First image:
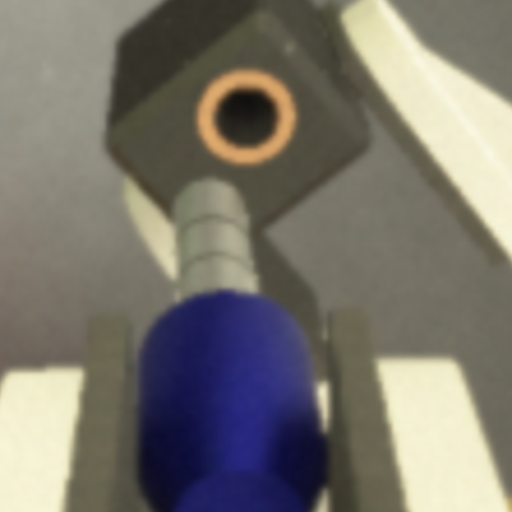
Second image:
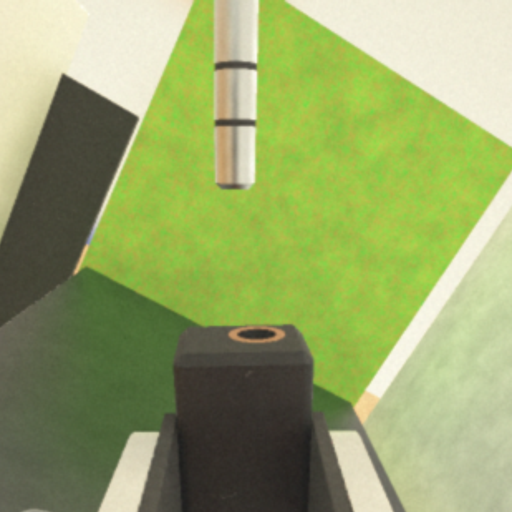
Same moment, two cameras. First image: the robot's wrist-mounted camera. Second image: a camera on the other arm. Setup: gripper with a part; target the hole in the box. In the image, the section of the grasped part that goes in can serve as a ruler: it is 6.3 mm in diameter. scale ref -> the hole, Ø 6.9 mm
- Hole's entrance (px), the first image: [246, 117]
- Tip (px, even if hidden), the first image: [208, 209]
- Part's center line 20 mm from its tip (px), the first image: [218, 308]
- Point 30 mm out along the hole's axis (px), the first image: [259, 236]
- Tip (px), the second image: [234, 189]
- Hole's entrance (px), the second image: [256, 334]
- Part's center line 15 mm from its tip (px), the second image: [235, 83]
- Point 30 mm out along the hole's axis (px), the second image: [256, 144]
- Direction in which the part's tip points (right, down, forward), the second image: [0.00, 0.92, 0.39]
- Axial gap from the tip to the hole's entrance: 23.5 mm
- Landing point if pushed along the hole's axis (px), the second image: [236, 330]
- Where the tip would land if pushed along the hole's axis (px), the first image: [205, 120]
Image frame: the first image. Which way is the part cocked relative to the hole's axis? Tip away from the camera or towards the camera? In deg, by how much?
0.5° away
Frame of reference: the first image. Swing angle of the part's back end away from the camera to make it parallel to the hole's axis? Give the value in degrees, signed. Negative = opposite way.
0.5
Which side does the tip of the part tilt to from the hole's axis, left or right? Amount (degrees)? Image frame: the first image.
1.3° left
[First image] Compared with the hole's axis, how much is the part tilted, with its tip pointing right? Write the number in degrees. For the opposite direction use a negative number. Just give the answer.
-1.3
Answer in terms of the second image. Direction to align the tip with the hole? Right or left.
Right
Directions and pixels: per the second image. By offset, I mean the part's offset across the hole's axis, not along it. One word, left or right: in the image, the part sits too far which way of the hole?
left
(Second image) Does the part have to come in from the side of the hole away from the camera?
Yes
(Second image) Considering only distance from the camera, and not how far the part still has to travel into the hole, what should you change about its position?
Move it closer to the camera
